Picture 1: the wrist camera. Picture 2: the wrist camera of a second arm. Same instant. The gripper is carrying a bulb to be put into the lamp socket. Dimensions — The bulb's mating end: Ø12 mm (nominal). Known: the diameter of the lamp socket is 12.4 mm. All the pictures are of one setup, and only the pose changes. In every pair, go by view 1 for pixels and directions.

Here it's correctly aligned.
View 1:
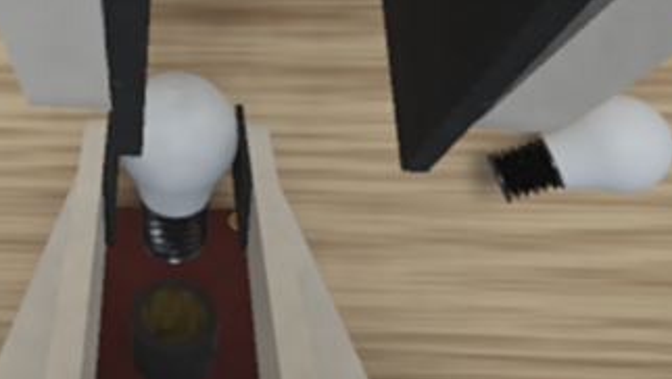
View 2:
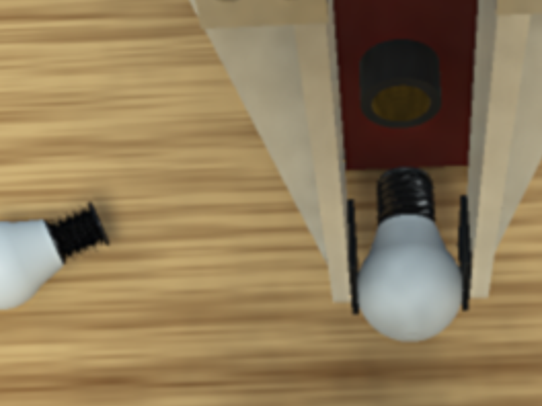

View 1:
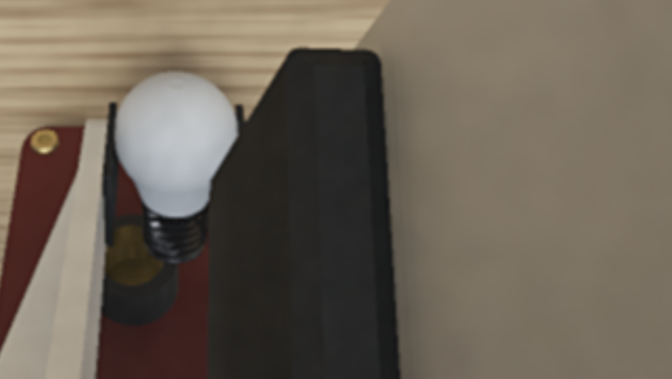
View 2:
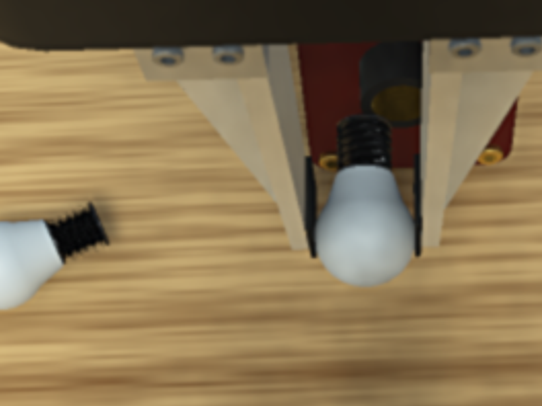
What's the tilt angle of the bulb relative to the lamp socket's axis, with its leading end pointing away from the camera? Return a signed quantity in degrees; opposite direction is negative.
-11.6
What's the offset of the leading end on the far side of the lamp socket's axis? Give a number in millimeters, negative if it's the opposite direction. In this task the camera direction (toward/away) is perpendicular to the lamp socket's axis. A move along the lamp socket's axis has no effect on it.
-0.6
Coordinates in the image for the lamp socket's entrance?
(131, 254)
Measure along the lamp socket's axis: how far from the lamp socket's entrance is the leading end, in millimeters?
5.4 mm

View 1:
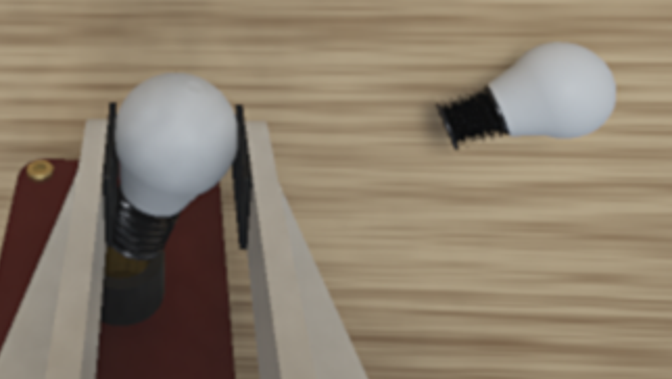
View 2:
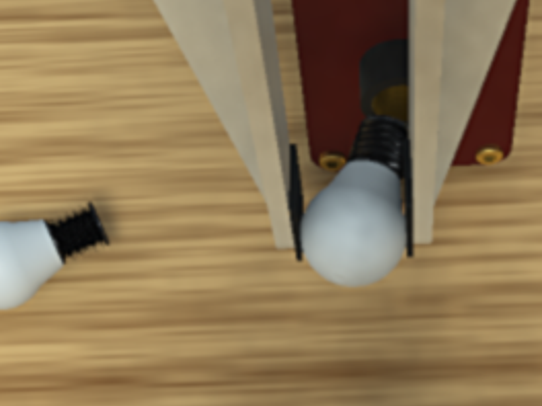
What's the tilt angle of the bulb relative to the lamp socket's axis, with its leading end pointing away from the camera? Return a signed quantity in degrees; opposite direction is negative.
0.8
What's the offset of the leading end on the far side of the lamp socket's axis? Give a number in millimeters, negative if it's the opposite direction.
-7.6
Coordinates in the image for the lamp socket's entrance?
(120, 253)
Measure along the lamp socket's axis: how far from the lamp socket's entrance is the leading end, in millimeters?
12.8 mm

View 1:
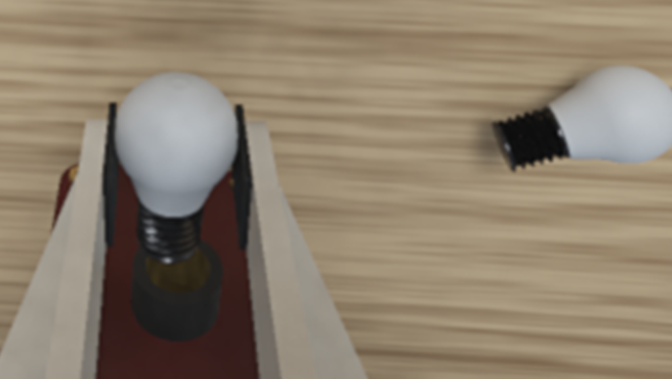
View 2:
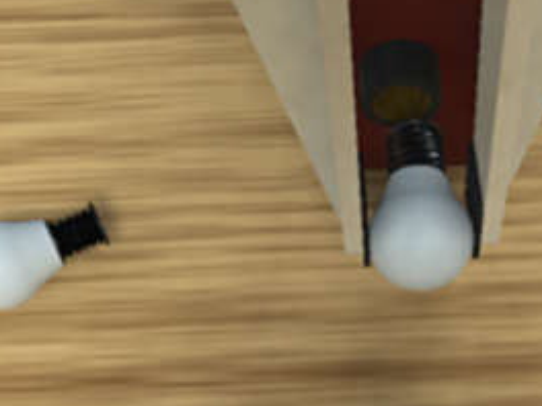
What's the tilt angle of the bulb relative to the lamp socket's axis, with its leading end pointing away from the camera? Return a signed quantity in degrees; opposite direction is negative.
0.0
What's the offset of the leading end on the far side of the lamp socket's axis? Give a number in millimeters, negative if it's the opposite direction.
-3.3
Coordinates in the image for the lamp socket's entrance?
(177, 266)
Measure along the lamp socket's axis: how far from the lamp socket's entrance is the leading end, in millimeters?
10.7 mm

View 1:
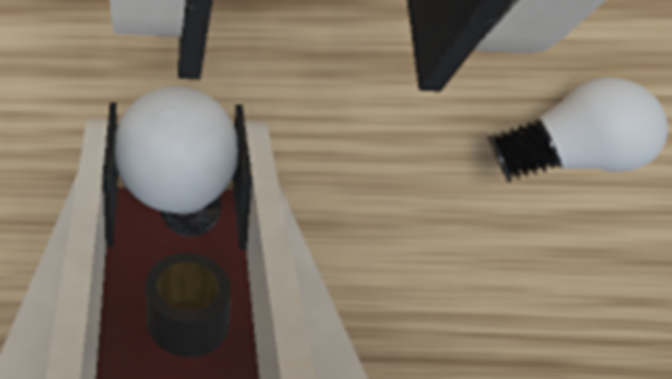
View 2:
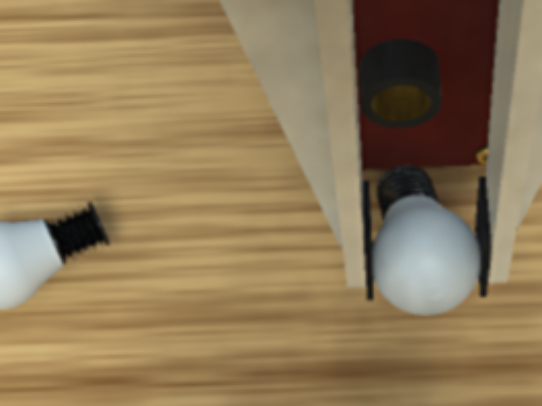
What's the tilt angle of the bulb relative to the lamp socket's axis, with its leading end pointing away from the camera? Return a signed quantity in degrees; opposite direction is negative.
22.5
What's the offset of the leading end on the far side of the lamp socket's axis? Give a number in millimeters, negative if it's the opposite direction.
0.1
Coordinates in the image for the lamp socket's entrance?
(188, 286)
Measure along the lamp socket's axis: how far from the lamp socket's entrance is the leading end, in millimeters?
21.6 mm
